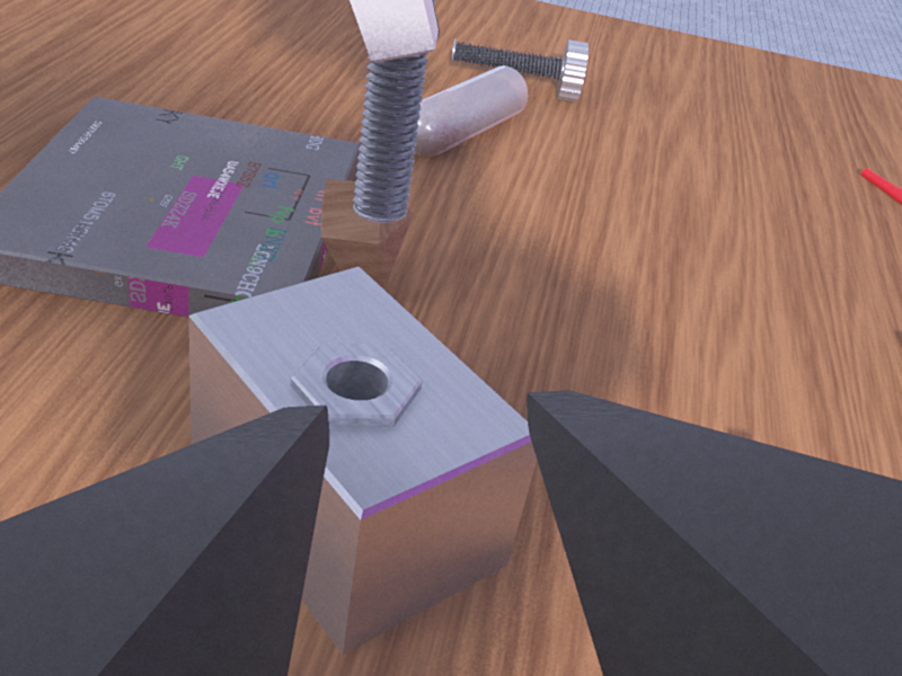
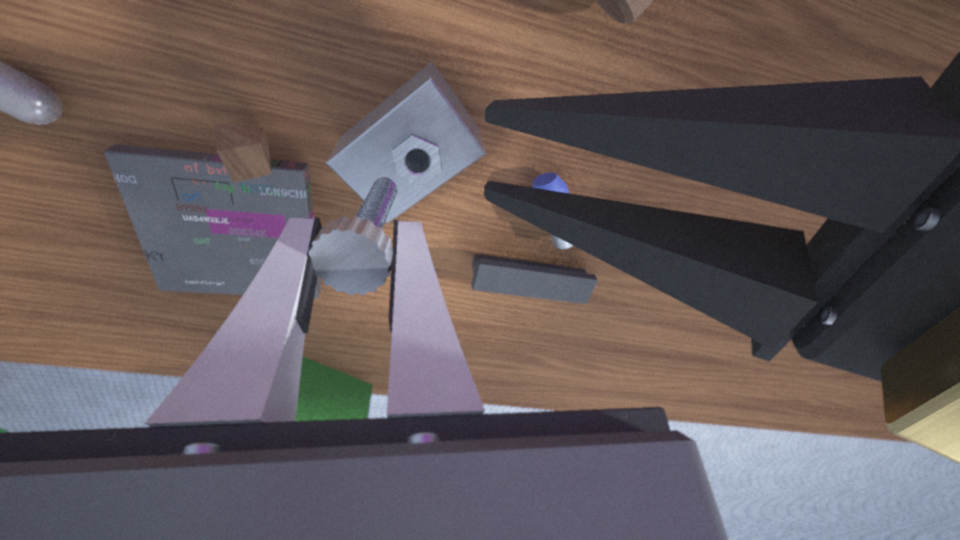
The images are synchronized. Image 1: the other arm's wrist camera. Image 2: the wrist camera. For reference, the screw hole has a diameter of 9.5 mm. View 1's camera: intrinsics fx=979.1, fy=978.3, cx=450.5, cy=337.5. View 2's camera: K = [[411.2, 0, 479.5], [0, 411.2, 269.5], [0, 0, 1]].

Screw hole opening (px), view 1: (357,377)
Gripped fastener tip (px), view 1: (379,211)
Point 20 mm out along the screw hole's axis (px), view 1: (370,267)
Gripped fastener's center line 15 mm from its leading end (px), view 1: (391,111)
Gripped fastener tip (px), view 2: (385,187)
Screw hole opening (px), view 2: (417,161)
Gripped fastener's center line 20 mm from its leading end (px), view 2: (371,217)
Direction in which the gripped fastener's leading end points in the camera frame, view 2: [0.01, -0.59, 0.81]
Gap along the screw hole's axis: 0.0235 m
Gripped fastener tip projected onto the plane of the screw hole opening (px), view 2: (391,160)
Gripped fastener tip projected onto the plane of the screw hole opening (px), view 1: (364,339)

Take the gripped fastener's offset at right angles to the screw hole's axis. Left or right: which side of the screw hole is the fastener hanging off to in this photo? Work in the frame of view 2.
left

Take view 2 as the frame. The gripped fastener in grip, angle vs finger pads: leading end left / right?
Right

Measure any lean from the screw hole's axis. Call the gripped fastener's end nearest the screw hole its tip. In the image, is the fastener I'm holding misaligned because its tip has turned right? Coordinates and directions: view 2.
Yes

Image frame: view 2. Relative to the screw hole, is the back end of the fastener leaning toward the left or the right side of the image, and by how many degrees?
Toward the left side, 5.6 degrees

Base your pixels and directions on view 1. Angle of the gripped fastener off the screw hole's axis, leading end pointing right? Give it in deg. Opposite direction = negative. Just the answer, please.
-0.1
